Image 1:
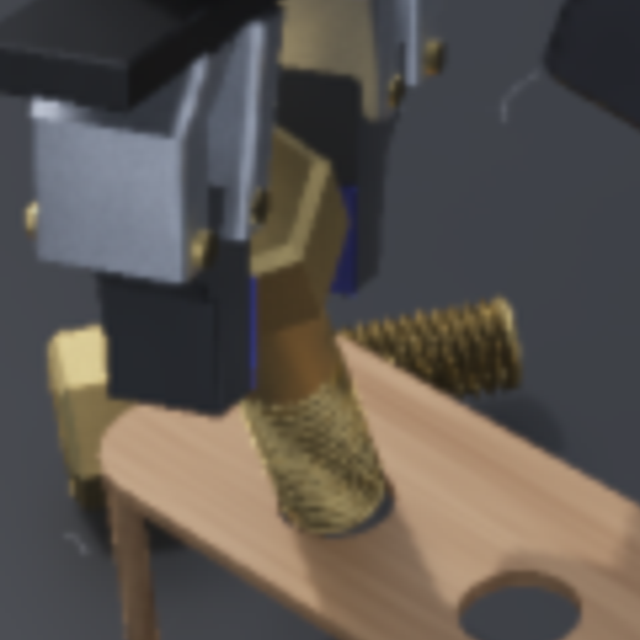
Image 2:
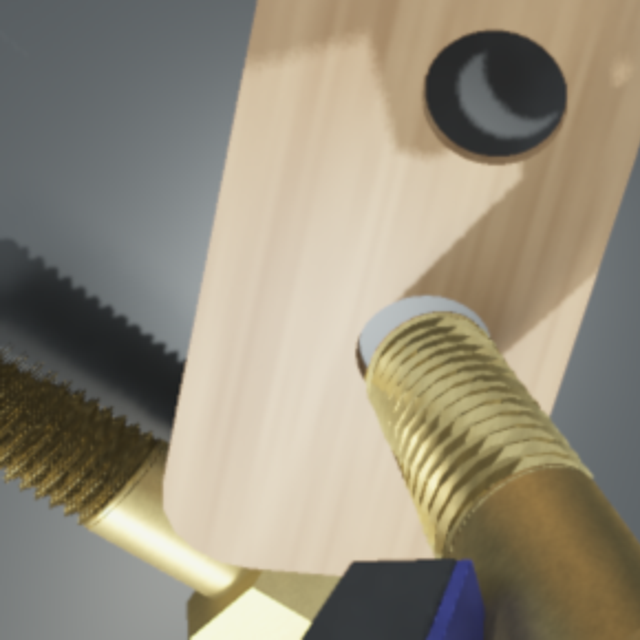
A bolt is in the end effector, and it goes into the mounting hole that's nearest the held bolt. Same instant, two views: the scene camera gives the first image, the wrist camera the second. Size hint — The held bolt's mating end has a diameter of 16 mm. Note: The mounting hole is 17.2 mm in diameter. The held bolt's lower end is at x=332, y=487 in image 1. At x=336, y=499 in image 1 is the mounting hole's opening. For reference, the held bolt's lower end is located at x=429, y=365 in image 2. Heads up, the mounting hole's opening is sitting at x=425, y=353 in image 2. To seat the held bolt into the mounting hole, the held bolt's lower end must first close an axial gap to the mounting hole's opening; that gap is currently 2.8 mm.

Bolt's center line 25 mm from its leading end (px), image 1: x=297, y=397
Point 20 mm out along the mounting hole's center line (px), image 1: x=326, y=388
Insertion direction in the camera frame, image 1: [0.05, 0.78, 0.63]
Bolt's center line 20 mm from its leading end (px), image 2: x=478, y=451
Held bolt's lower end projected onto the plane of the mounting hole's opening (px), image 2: x=432, y=352
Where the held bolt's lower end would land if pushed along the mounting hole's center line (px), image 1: x=333, y=503
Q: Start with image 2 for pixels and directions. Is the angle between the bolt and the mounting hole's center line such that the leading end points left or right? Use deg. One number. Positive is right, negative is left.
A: -20
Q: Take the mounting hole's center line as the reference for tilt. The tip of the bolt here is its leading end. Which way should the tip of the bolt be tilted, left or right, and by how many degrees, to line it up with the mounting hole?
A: Right, 20 degrees
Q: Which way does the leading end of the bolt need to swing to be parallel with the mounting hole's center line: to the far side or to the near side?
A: Near side
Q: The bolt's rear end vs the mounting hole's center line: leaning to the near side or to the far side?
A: Near side
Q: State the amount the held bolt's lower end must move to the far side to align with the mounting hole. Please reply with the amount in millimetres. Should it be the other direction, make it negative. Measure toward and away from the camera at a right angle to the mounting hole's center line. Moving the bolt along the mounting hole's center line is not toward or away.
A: 0
